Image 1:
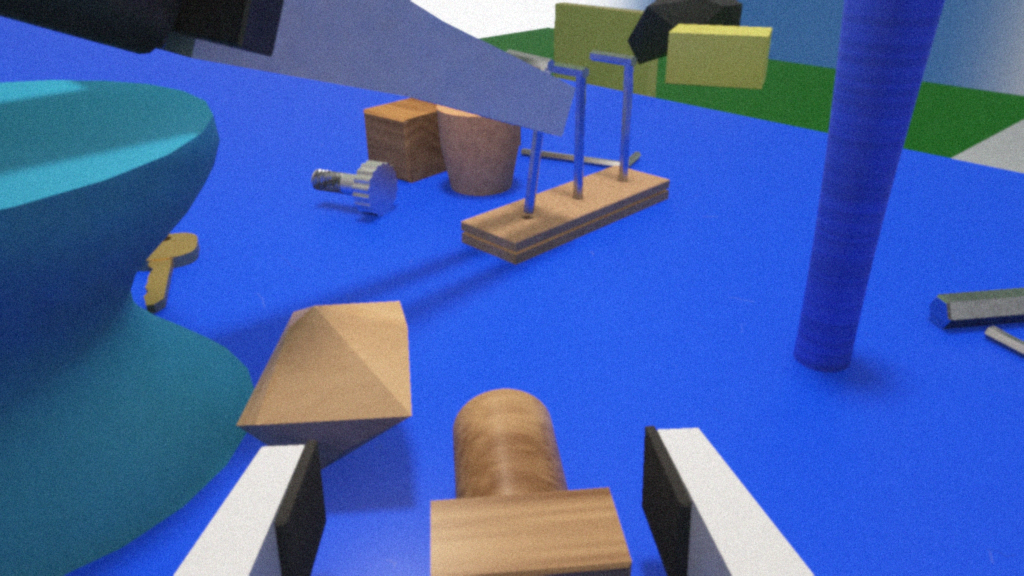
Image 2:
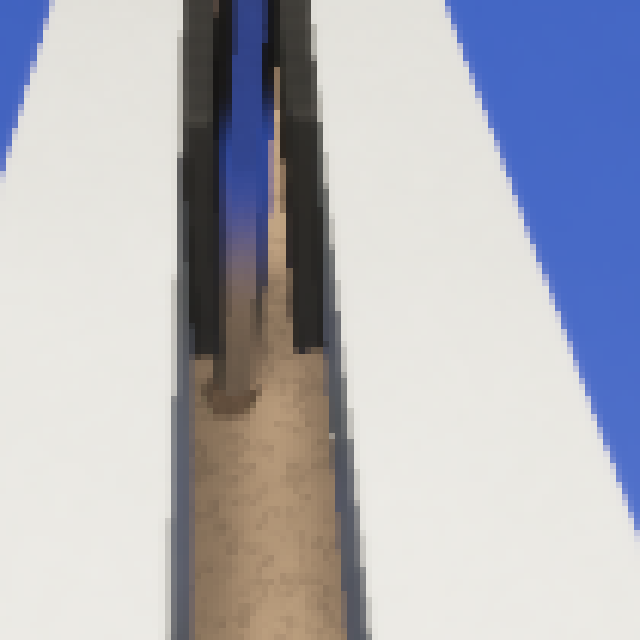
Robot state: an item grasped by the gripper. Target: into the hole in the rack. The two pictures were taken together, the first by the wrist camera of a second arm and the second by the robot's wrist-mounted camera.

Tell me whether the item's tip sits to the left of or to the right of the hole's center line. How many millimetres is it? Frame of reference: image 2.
0 mm
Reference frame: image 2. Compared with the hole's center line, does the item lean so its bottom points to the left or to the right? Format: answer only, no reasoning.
Left
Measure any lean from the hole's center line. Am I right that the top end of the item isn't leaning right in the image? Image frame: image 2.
No
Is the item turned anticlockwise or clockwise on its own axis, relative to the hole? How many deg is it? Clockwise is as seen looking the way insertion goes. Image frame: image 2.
Can't tell exactly from this view: probably between 17.0° clockwise and 12.0° anticlockwise. I'd look again from closer, or from another side.
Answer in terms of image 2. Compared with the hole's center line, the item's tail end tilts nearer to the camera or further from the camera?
Further
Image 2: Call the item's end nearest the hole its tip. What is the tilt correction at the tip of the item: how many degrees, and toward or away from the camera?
7.0° away from the camera
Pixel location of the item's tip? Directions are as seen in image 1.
(528, 212)
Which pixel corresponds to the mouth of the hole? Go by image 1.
(527, 217)
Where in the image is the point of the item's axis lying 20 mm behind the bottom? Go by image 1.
(535, 152)
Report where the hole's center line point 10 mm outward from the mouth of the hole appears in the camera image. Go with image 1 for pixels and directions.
(527, 188)
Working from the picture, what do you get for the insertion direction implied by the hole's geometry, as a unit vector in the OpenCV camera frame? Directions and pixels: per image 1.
[0.01, 0.89, 0.46]
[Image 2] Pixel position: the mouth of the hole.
(231, 389)
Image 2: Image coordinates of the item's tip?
(237, 376)
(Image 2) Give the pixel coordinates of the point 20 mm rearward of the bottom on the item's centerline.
(242, 194)
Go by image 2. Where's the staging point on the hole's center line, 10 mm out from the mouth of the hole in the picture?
(227, 320)
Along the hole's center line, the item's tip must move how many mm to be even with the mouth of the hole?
2 mm
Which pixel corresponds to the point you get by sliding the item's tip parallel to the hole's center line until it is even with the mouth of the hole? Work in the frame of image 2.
(238, 387)
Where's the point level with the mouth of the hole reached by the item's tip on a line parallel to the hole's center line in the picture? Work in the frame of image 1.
(528, 217)
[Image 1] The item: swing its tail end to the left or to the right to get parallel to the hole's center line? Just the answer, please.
Left
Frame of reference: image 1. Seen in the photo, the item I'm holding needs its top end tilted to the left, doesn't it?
Yes
